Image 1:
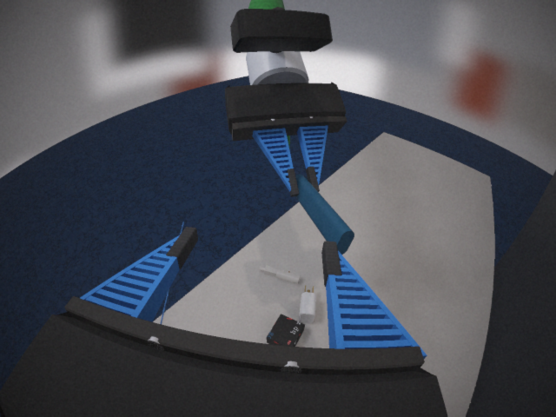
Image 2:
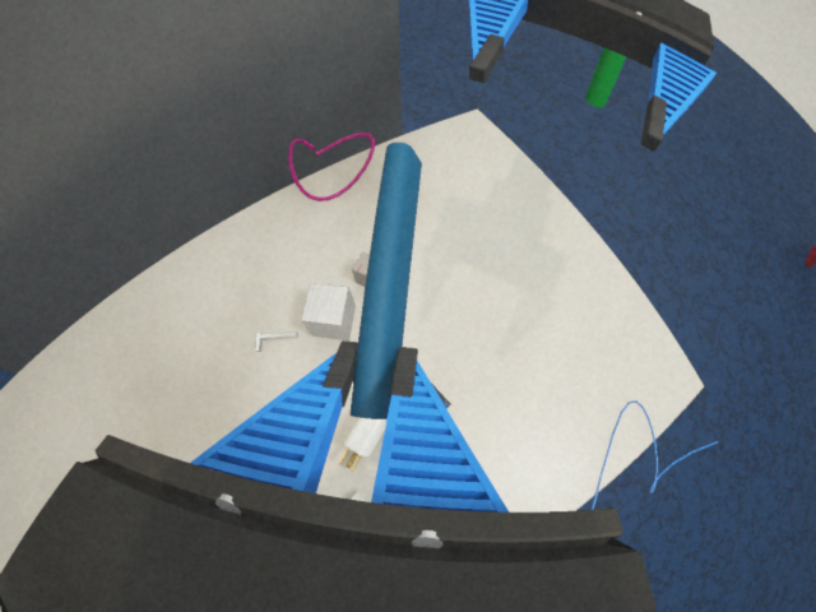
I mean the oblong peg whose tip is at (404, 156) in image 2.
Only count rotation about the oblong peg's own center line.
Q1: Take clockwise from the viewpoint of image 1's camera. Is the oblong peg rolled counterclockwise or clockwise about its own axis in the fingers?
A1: clockwise
